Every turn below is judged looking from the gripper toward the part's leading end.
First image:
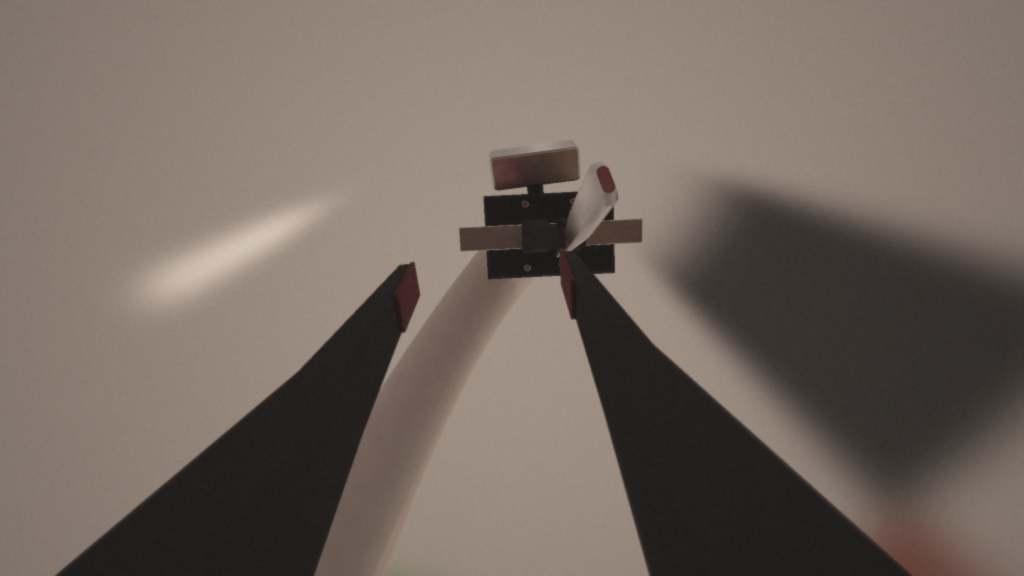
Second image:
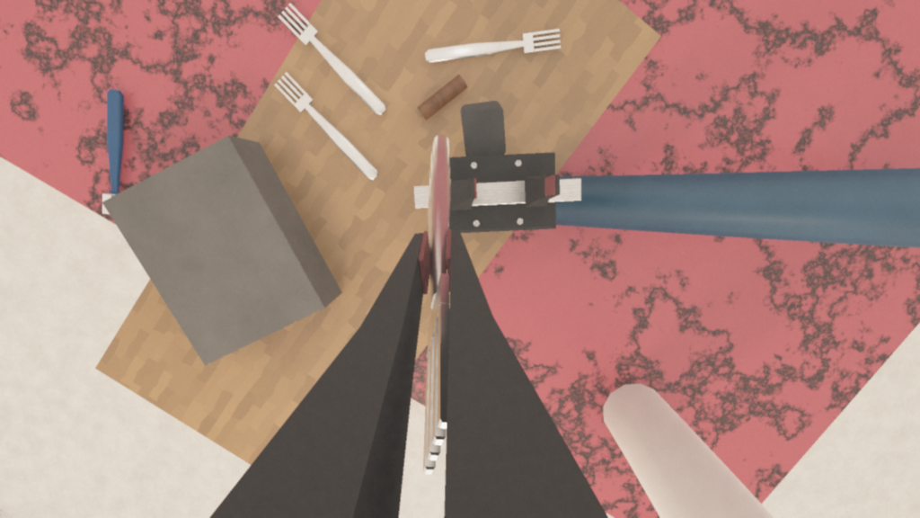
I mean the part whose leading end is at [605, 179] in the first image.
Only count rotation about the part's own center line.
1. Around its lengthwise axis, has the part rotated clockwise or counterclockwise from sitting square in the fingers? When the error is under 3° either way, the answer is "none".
clockwise
